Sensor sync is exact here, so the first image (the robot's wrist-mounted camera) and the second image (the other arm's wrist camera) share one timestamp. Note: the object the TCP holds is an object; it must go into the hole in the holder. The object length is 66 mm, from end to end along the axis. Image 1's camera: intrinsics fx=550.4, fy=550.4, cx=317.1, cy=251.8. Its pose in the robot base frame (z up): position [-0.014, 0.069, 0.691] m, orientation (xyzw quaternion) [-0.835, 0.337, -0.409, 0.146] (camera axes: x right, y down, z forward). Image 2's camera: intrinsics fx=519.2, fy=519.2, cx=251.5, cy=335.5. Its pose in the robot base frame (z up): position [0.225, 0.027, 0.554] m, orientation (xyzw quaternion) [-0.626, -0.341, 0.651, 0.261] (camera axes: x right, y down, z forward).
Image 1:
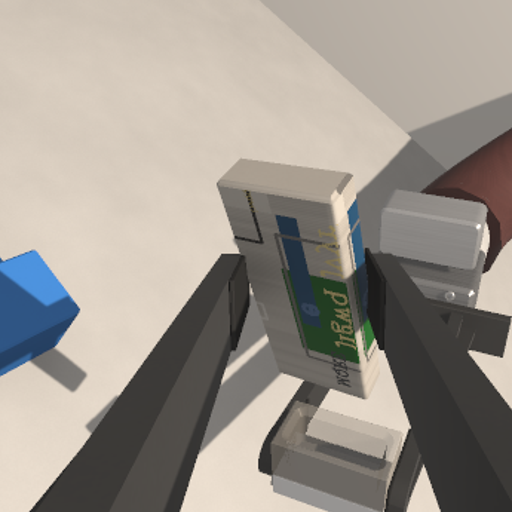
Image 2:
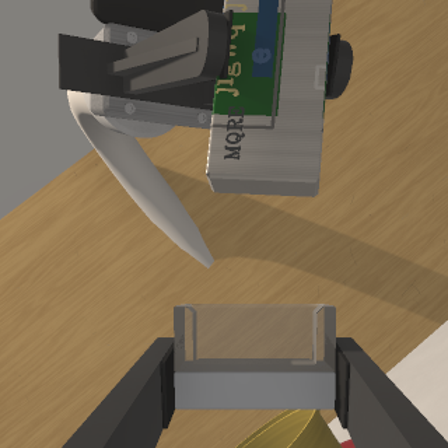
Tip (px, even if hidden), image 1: (329, 373)
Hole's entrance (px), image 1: (337, 436)
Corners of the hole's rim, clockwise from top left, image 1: (301, 410), (388, 436), (378, 466), (286, 437)
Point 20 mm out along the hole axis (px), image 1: (339, 389)
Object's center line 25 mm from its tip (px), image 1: (314, 313)
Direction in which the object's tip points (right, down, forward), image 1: [0.16, 0.74, 0.65]
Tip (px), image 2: (262, 187)
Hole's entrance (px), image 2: (254, 304)
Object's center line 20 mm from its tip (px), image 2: (269, 114)
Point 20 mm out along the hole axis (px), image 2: (254, 222)
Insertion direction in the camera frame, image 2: [0.00, 1.00, 0.08]
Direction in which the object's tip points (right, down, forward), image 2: [-0.09, 0.98, -0.15]
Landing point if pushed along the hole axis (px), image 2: (262, 304)
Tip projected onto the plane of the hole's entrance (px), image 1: (327, 444)

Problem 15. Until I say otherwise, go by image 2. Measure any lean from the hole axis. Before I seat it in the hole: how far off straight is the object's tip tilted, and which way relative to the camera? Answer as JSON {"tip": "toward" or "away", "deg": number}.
{"tip": "toward", "deg": 14}

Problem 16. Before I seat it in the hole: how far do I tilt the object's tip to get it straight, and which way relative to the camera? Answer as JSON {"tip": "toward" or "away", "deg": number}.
{"tip": "away", "deg": 14}

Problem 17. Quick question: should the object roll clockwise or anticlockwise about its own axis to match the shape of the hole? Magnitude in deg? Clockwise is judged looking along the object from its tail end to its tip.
6° anticlockwise

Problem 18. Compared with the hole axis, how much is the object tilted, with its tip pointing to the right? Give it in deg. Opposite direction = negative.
-5

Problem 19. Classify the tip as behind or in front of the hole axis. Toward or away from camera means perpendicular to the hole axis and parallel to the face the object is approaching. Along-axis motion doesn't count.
Behind

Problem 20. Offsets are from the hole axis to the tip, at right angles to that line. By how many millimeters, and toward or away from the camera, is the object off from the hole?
4.0 mm away from the camera.

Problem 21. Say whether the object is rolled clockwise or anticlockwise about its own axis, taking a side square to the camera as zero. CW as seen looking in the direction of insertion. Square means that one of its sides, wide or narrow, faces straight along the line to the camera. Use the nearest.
Clockwise

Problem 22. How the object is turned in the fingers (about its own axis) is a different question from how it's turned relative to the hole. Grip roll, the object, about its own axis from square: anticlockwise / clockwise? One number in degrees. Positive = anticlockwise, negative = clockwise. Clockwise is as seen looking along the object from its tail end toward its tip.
-27
